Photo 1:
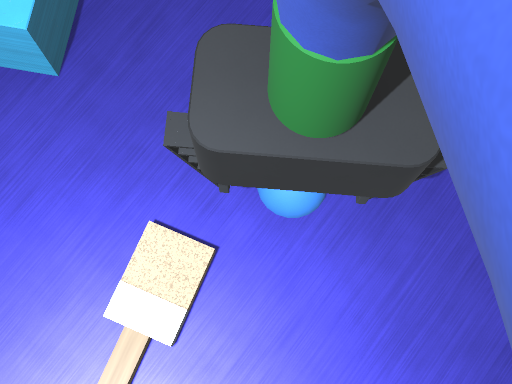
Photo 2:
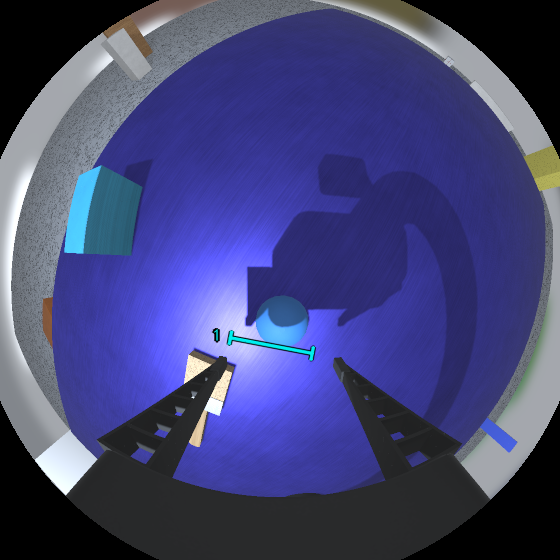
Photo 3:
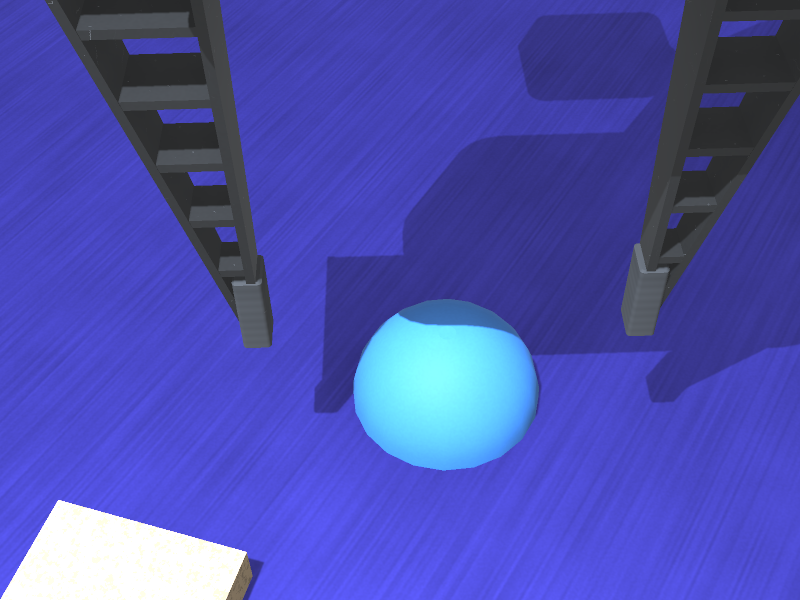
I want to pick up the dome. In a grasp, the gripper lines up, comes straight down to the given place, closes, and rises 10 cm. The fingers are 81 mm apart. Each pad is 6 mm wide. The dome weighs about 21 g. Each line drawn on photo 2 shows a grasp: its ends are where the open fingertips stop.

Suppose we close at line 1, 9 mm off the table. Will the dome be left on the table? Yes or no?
Yes
